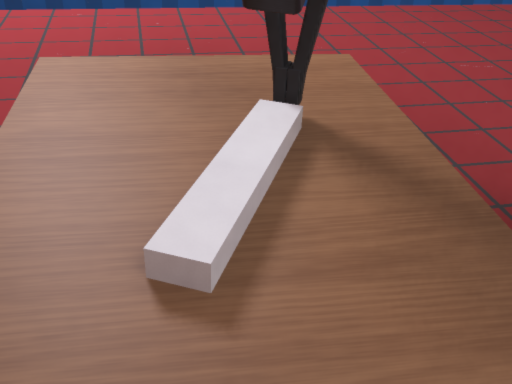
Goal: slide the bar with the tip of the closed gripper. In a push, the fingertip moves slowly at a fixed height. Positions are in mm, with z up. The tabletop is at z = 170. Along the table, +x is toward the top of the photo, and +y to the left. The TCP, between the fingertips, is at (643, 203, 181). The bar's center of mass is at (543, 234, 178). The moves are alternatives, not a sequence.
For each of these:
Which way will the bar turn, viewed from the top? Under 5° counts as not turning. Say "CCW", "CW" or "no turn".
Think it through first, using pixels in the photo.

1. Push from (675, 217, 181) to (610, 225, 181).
Center of mass: (241, 173)
Path: (268, 84) to (257, 119)
Looking along the push, its line passes 1 mm left of the center of mass.
That leaves almost no lever to turn it.
Answer: no turn

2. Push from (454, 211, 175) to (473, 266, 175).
Center of mass: (241, 173)
Path: (290, 285) to (169, 254)
Looking along the push, its line passes 76 mm left of the center of mass.
Pushing on the left turns it clockwise.
Answer: CW
